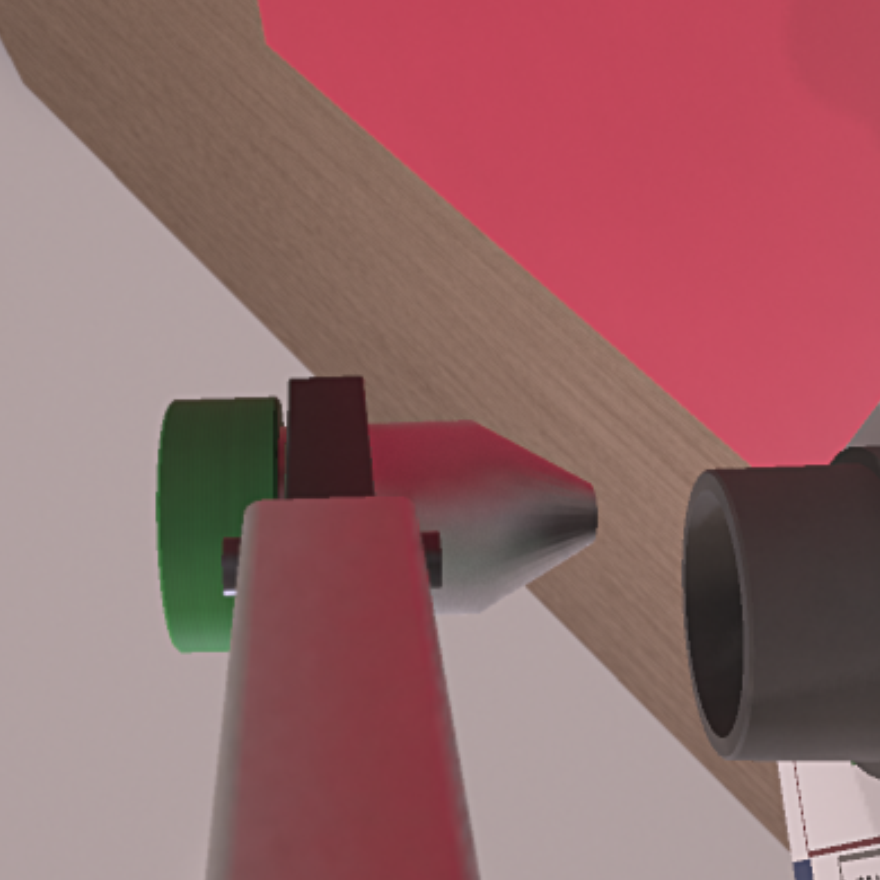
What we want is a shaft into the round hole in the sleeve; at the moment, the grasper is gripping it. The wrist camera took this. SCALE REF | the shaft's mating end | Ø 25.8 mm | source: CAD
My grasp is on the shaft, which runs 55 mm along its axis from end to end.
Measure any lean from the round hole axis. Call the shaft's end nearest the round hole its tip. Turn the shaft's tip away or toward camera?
toward
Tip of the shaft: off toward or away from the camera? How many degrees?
Away, 7.8°
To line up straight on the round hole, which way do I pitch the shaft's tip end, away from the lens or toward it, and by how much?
Toward the lens, 7.8°
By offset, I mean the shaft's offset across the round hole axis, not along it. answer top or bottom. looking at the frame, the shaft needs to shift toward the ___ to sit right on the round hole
bottom
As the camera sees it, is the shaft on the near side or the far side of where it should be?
the far side
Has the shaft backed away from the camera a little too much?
Yes
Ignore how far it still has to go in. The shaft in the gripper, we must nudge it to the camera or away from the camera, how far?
To the camera, 10 mm.
